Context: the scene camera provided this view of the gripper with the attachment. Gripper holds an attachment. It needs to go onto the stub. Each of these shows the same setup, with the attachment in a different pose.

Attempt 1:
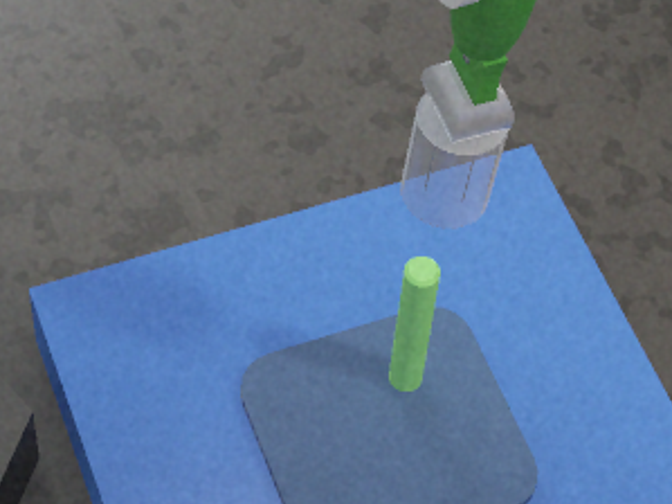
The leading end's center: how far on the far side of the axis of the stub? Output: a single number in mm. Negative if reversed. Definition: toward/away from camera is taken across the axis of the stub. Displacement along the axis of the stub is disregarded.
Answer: -1.1
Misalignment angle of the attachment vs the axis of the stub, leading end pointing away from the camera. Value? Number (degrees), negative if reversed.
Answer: 0
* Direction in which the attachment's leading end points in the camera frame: [-0.08, 0.57, 0.82]

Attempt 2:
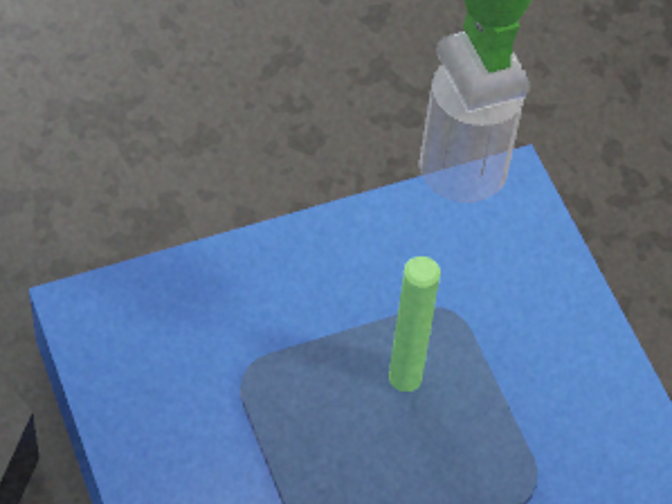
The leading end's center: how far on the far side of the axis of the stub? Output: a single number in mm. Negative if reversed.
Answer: 4.1
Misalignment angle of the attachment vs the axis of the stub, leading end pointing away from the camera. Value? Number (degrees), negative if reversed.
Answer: -1
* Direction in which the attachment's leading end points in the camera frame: [-0.05, 0.59, 0.80]

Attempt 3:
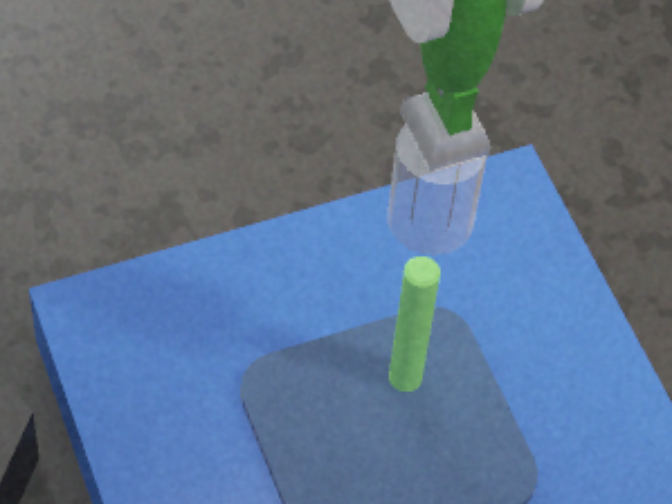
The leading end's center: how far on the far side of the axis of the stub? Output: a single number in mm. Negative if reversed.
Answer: 0.0
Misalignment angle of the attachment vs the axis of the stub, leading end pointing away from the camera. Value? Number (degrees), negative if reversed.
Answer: 0
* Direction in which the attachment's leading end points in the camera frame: [-0.04, 0.58, 0.81]

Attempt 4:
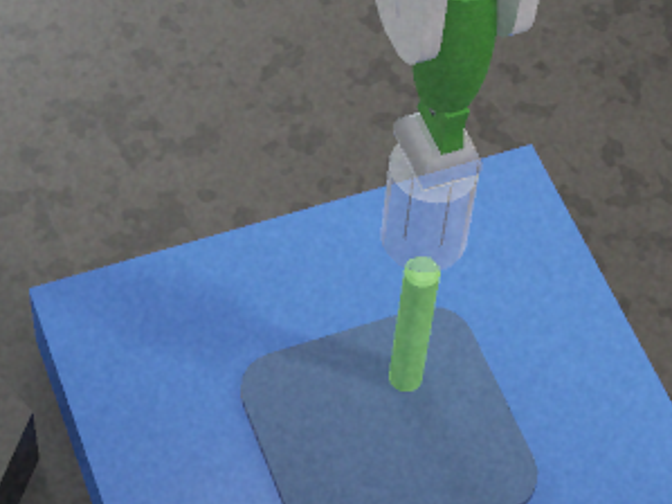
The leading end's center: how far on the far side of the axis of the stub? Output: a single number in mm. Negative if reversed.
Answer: -1.0
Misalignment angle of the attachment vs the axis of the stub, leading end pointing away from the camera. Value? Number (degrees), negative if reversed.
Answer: 0
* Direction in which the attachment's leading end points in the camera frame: [-0.04, 0.58, 0.81]

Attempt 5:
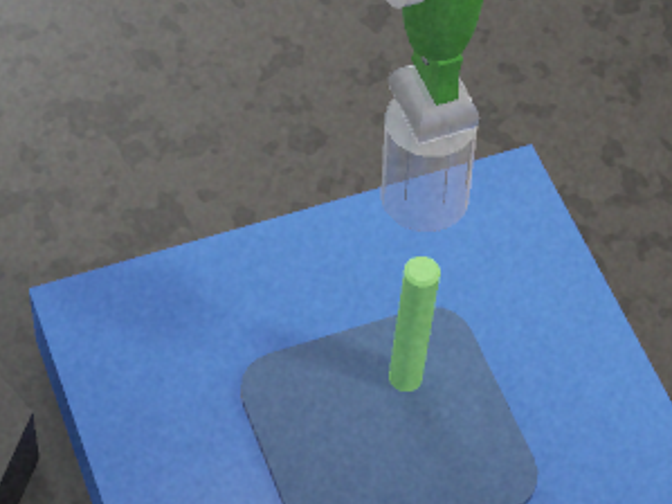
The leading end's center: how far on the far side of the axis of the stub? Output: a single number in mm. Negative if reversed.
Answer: 0.3
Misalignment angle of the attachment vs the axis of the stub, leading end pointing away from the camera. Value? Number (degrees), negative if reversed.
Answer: -1
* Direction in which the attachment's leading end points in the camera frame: [0.00, 0.60, 0.80]

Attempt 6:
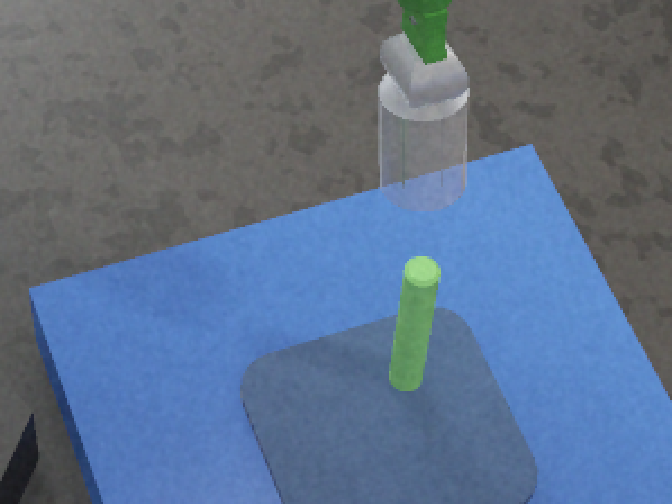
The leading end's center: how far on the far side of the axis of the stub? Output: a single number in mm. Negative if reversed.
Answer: 6.1
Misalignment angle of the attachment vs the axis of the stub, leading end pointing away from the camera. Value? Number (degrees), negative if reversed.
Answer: -10
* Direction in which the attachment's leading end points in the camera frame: [0.04, 0.72, 0.69]
